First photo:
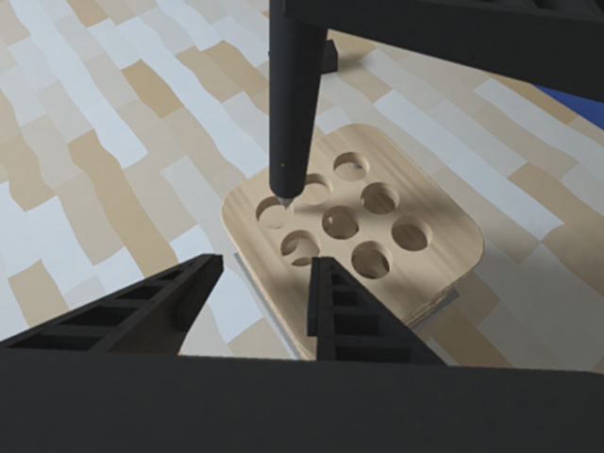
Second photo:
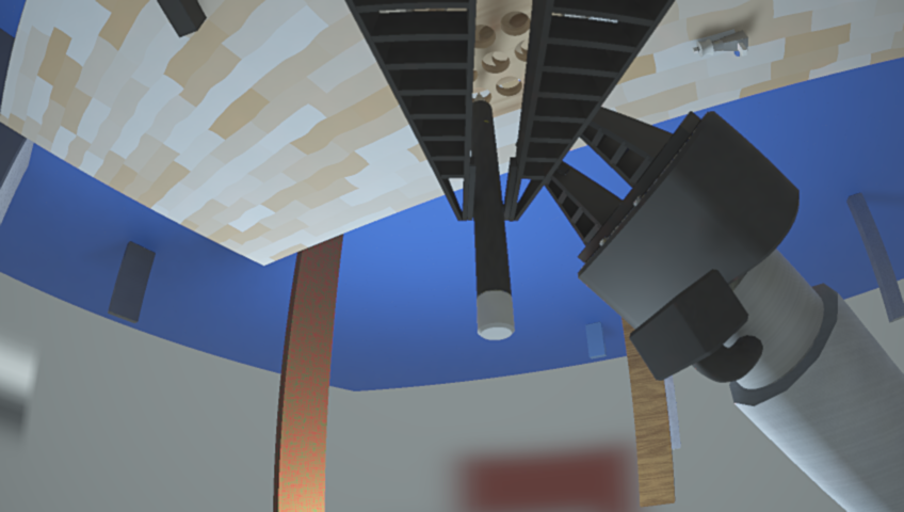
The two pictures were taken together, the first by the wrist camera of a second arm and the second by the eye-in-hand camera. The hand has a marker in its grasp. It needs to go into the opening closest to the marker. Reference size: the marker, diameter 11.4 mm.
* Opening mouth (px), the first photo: [274, 212]
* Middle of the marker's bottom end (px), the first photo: [285, 208]
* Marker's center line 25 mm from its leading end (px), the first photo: [288, 164]
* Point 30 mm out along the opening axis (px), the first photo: [260, 160]
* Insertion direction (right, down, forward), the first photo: [0.06, 0.45, 0.89]
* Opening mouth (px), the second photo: [478, 97]
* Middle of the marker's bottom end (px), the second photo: [478, 93]
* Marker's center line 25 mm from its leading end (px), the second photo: [481, 122]
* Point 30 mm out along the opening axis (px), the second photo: [481, 139]
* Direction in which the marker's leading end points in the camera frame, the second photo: [0.00, -0.82, 0.57]
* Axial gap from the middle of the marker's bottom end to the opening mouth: 1.4 mm
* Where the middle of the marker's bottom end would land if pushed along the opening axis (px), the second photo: [478, 91]
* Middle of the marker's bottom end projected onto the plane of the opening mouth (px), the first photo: [285, 210]

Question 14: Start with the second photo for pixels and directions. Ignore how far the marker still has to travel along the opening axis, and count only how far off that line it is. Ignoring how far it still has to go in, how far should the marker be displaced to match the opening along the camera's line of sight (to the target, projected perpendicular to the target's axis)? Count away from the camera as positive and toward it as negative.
+4.0 mm

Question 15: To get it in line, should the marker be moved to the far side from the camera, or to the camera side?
To the far side from the camera, 4.0 mm.

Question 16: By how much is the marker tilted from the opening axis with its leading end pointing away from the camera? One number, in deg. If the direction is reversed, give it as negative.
8.1

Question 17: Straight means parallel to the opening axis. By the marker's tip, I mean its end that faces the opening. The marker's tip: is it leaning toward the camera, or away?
away
